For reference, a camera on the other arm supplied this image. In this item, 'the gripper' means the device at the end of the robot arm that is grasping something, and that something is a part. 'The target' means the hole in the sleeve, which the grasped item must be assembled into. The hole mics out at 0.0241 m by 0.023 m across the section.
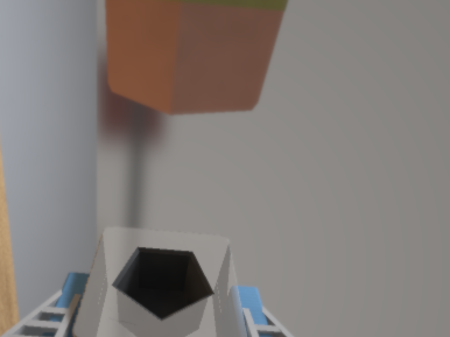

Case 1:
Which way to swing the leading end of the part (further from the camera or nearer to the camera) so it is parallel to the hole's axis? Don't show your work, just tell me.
further
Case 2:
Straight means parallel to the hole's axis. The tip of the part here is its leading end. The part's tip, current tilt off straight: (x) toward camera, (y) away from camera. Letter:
x
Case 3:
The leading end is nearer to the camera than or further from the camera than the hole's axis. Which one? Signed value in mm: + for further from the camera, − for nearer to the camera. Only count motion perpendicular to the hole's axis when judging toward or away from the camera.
+2.3
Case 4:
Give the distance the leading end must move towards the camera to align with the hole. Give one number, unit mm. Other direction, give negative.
+2.3
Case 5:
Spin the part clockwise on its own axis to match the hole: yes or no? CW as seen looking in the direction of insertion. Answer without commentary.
no
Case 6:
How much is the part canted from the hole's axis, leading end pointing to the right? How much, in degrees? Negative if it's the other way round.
-1
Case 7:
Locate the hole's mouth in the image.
x=163, y=277
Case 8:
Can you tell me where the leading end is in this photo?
x=183, y=95
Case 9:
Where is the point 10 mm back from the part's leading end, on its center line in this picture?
x=193, y=15
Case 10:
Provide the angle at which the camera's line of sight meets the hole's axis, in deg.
43
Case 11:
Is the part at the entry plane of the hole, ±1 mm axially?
no
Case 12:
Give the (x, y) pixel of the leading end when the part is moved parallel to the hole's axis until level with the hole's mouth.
x=163, y=270
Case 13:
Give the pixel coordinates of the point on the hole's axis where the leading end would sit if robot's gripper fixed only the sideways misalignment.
x=183, y=99
